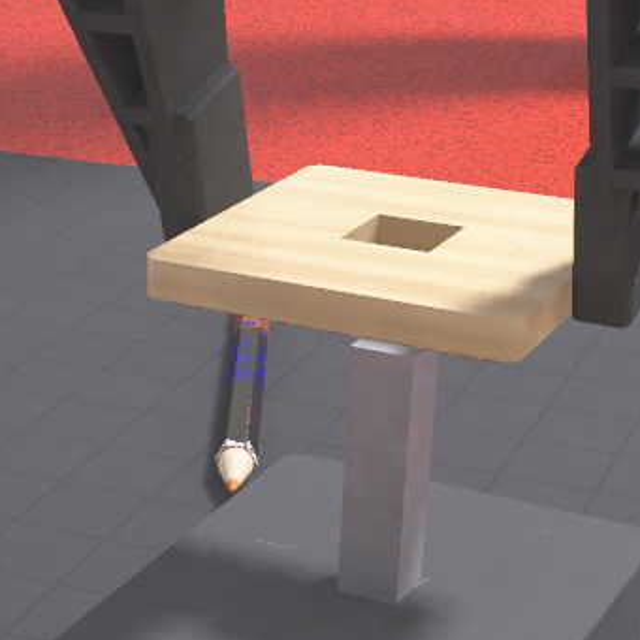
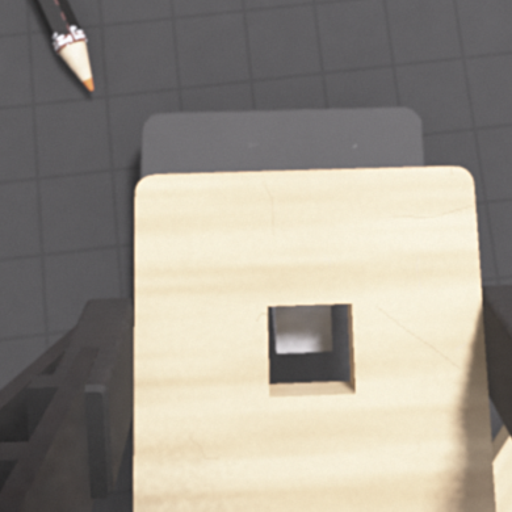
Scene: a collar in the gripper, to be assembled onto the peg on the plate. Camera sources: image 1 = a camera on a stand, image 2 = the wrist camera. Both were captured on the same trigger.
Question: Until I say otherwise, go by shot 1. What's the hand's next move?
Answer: It's lined up and straight, so push it straight on.
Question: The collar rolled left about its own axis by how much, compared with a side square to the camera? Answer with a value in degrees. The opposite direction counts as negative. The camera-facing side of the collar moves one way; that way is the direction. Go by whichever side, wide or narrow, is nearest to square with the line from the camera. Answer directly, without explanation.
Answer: +22
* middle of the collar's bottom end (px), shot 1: [400, 273]
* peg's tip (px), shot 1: [395, 341]
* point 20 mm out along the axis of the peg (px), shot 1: [407, 178]
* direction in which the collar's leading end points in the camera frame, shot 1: [0.01, 0.87, 0.50]
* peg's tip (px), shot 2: [303, 322]
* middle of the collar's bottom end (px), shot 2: [308, 339]
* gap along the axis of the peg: 8.6 mm
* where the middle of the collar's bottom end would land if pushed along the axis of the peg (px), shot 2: [303, 324]
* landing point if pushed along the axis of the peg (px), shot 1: [395, 341]
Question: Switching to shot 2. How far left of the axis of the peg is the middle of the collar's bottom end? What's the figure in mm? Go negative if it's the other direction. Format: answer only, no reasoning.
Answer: 0.0
